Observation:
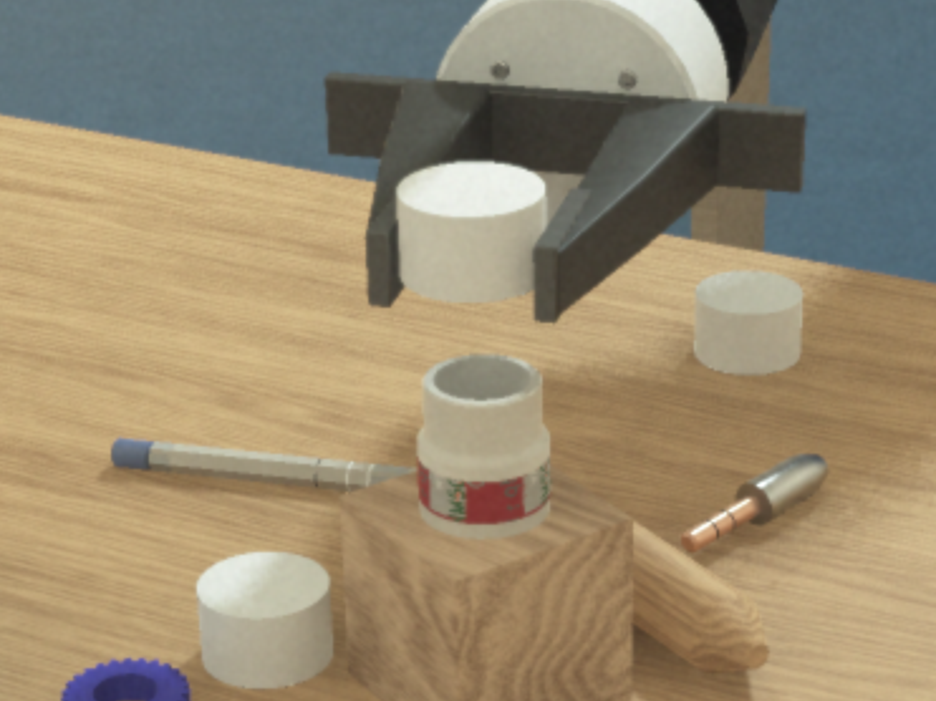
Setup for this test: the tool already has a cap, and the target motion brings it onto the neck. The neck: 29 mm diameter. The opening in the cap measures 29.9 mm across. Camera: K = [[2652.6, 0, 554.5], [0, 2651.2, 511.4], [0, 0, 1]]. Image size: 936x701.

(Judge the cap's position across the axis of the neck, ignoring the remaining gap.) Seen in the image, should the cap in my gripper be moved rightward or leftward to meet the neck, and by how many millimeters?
Rightward, 1.4 mm

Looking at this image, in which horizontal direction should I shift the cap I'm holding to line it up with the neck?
To the right.

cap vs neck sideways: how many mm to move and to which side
1.4 mm, right

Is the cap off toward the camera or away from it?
toward

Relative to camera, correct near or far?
Far

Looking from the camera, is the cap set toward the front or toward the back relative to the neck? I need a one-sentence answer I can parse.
It is set toward the front.
